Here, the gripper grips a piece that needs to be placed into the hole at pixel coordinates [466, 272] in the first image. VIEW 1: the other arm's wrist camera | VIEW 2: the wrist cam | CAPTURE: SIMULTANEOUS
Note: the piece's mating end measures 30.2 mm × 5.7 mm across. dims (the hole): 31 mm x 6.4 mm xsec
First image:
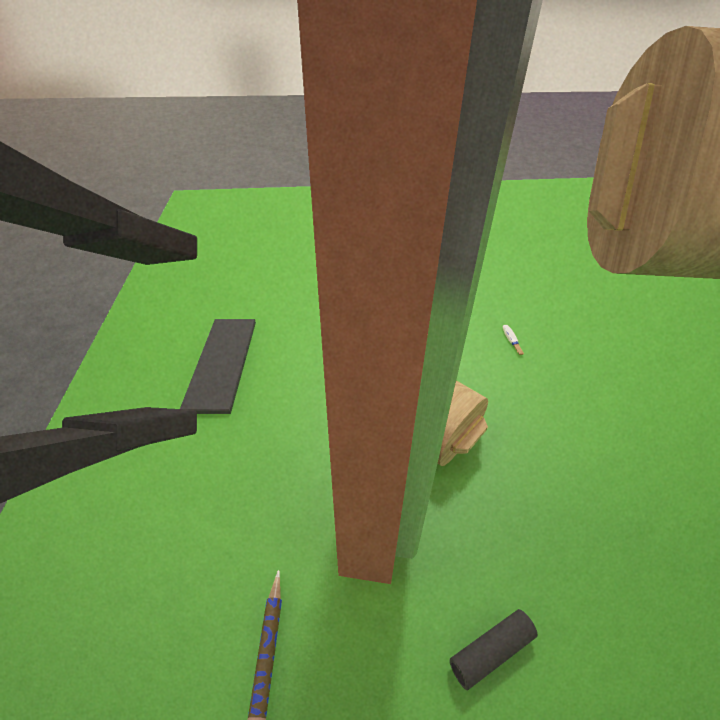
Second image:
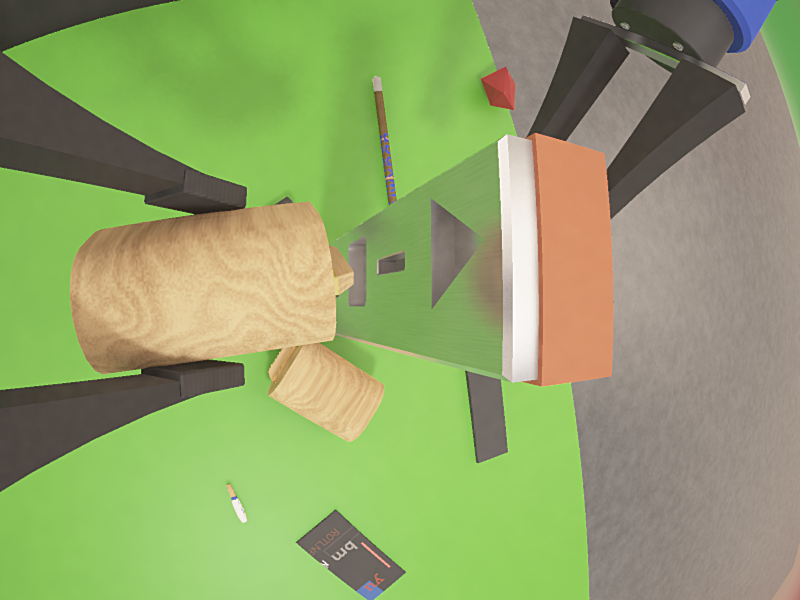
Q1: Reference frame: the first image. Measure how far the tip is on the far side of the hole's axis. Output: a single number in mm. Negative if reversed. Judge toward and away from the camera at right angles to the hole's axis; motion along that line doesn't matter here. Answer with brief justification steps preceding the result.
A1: The first image: tip at [602, 160], hole at [466, 272]
The second image: tip at [344, 264], hole at [389, 264]
Let g be the gap along the axis, d the offset away from the first image's camera, and s the offset downward in the first image
s ≈ -29.0 mm
In the first image it looks 27.0 mm out along the axis: 0.99 g - 0.11 d - 0.01 s = 27.0
In the second image it looks 0.6 mm across the axis (down is positive): 0.95 d - 0.31 s = 0.6
Solving: g = 26.0 mm, d = -8.8 mm
Answer: -8.8
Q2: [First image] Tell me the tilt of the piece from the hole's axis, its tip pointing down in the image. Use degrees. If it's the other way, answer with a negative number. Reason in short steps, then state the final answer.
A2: Tip at [602, 160]
20 mm back along its center line: [686, 165]
If it were straight, that would be at [694, 165]
The difference has a component of 1.7 px up in the image
At about 4.95 px/mm, that's 1.7 / 4.95 = 0.3 mm
Its tail end leans asin(0.3 / 20) = 1° that way, so its tip points down in the image
Answer: 1
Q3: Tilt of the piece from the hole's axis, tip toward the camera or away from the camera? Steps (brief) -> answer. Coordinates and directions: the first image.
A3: Tip at [602, 160]
20 mm back along its center line: [686, 165]
If it were straight, that would be at [694, 165]
The difference has a component of 7.6 px away from the camera
At about 2.63 px/mm, that's 7.6 / 2.63 = 2.9 mm
Its tail end leans asin(2.9 / 20) = 8° that way, so its tip points toward the camera
Answer: toward
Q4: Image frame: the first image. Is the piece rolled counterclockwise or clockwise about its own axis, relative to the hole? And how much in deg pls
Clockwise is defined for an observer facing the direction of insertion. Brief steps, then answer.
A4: Across its tip, its midline runs from [592, 210] to [612, 105]
Matched to the hole, that would run from [582, 206] to [624, 105]
So it's rolled about 26° clockwise
Answer: 26° clockwise
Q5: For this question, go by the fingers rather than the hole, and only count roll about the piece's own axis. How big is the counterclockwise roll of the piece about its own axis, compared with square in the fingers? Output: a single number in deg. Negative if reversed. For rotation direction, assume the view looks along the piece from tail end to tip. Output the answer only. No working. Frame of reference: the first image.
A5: -26
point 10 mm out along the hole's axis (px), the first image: [503, 275]
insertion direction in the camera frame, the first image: [-0.99, -0.11, 0.10]
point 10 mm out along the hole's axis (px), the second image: [365, 263]
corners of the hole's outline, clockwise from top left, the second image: [377, 259], [404, 251], [404, 269], [377, 274]
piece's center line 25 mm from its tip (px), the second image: [263, 274]
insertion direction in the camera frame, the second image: [0.93, 0.00, 0.37]
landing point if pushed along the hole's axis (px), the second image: [421, 267]
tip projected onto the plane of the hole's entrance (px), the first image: [487, 153]
